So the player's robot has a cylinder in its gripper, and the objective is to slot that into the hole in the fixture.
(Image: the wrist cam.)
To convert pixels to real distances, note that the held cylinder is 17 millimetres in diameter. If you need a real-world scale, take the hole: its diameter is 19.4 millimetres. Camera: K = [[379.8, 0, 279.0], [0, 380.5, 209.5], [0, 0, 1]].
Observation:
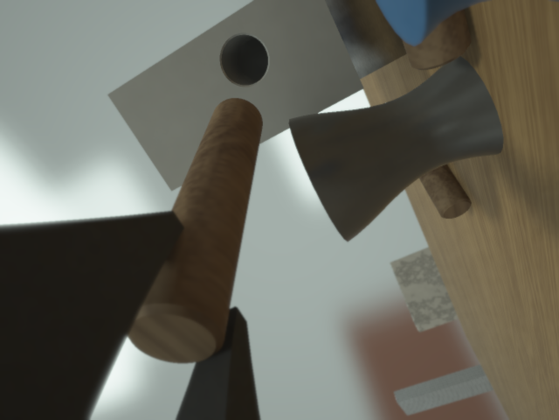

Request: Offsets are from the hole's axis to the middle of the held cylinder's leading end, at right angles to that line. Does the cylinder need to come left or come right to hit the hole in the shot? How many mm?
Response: Left, 3.4 mm
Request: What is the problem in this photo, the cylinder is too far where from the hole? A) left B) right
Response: B
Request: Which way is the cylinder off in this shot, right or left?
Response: It's off to the right.
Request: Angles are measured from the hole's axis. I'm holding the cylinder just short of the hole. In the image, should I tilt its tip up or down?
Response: Down
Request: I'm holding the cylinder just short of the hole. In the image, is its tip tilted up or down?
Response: Up
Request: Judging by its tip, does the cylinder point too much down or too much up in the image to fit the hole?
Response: up
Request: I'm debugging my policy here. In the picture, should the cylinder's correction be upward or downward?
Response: Upward
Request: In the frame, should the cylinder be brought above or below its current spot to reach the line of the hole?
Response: Above
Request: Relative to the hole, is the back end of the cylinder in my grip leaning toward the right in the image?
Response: Yes
